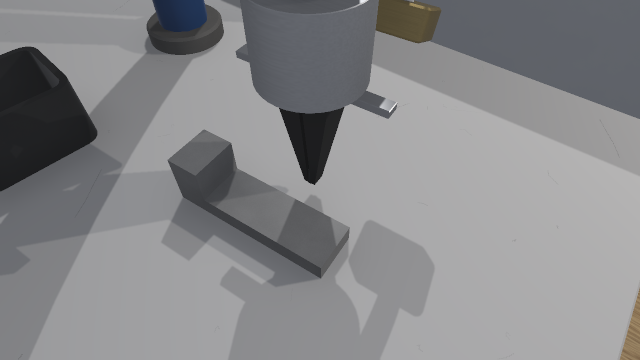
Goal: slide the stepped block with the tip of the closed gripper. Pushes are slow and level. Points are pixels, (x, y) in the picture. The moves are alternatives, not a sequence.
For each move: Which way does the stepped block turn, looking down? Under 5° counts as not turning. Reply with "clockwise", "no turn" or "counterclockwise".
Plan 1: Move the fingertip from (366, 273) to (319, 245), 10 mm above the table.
no turn
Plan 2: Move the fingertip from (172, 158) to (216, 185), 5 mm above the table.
no turn
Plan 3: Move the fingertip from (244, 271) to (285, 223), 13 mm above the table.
counterclockwise
